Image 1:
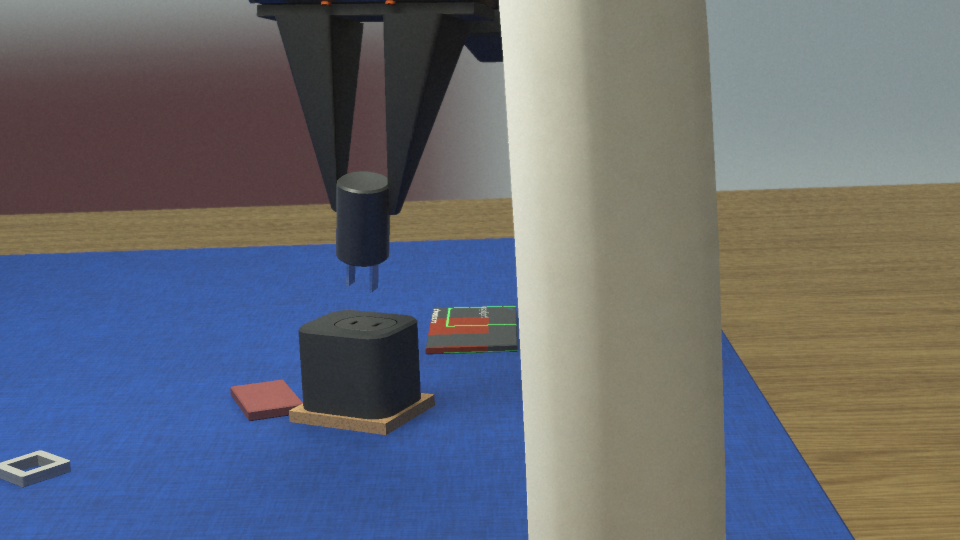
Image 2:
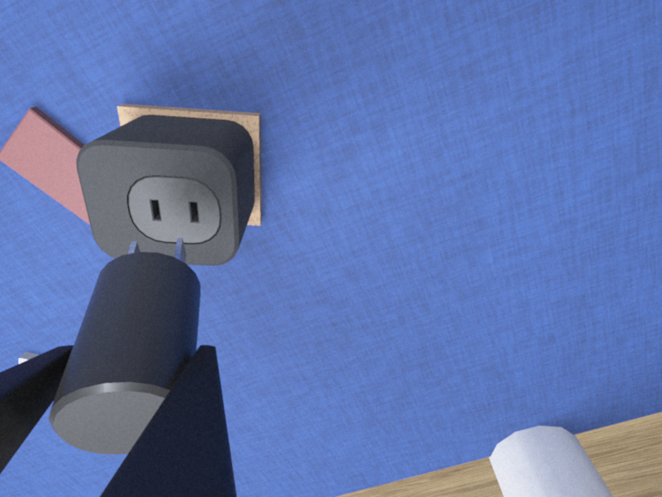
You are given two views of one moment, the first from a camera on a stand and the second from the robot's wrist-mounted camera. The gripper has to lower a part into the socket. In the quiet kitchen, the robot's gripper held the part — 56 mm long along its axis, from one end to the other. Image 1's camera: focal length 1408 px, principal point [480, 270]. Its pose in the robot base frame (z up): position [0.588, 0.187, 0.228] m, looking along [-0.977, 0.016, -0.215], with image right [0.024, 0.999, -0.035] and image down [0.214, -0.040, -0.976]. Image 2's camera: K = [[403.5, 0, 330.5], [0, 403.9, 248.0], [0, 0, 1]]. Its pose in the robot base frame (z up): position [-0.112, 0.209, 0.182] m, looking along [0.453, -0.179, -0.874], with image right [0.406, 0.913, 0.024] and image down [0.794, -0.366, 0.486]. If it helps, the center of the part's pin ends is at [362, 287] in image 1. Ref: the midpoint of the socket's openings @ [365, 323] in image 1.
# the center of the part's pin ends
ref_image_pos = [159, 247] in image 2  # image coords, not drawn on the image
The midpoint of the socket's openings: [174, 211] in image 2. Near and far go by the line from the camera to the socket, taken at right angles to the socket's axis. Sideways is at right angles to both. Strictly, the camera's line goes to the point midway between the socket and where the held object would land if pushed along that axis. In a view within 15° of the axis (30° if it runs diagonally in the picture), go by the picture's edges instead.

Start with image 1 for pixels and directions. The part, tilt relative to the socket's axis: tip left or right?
left

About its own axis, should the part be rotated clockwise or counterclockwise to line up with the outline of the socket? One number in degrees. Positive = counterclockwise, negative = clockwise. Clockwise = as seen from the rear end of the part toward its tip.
-3

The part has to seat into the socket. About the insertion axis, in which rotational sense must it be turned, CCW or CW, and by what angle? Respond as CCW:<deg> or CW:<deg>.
CW:3

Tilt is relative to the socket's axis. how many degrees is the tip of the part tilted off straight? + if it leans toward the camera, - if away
-14°

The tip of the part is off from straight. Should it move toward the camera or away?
toward

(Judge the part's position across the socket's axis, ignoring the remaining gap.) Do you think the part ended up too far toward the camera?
Yes

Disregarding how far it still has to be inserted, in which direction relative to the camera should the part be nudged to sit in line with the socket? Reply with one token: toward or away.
away
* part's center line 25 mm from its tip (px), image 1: [362, 240]
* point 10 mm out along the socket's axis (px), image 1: [364, 303]
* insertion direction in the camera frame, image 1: [0.04, 0.98, 0.21]
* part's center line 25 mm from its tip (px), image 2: [147, 309]
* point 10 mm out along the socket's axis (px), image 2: [164, 224]
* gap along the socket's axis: 18.9 mm
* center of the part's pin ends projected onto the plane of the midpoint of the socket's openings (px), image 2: [179, 220]
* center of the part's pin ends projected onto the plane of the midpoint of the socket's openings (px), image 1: [364, 325]
